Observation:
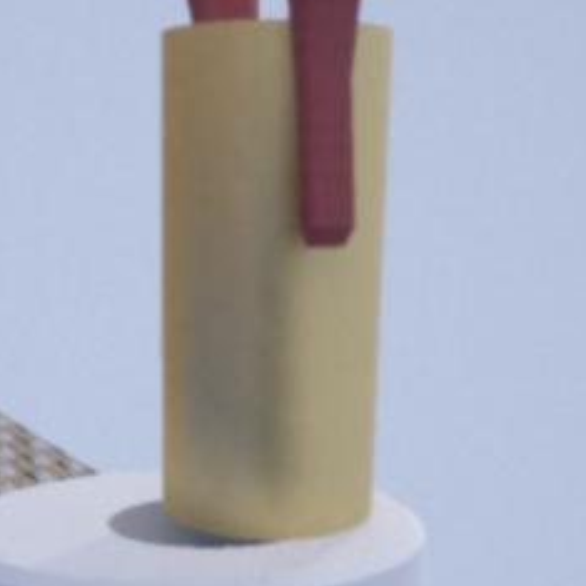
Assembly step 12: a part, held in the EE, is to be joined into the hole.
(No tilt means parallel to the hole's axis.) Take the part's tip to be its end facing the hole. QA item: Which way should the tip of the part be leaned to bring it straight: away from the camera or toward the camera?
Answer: The tip should be leaned 6° toward the camera.
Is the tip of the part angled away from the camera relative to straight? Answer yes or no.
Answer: yes
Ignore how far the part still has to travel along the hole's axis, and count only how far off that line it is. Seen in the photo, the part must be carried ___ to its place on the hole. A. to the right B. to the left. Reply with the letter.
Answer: B
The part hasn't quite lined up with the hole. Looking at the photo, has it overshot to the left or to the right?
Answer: It has overshot to the right.
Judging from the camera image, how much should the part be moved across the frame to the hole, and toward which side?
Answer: 7.1 mm toward the left
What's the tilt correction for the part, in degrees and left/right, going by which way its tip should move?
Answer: 2° right
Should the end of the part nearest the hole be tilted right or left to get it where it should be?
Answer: right
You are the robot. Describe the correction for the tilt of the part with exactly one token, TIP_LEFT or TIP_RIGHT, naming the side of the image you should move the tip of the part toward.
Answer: TIP_RIGHT
